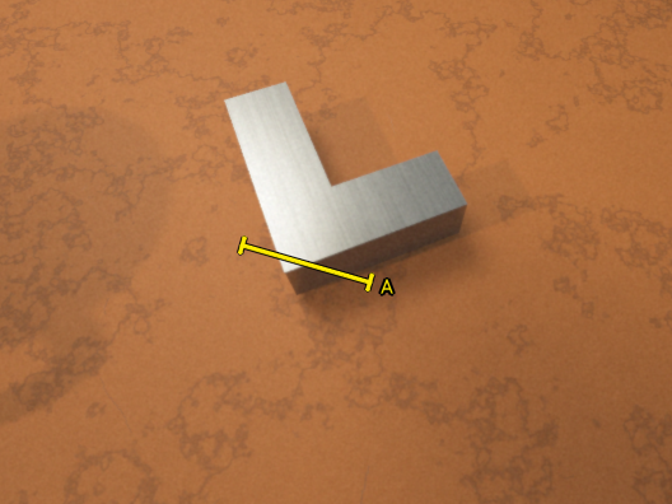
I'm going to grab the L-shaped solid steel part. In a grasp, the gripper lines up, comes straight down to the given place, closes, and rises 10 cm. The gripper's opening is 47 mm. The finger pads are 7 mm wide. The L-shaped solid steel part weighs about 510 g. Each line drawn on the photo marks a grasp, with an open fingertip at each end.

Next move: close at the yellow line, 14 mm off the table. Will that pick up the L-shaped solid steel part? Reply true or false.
false
